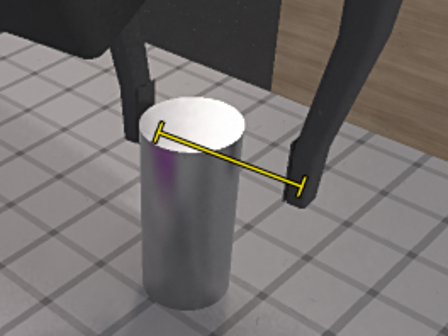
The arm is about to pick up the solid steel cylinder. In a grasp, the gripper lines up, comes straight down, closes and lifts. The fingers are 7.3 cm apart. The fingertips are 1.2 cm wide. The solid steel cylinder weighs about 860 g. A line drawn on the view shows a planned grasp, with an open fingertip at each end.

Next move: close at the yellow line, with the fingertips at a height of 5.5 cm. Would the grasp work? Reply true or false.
false
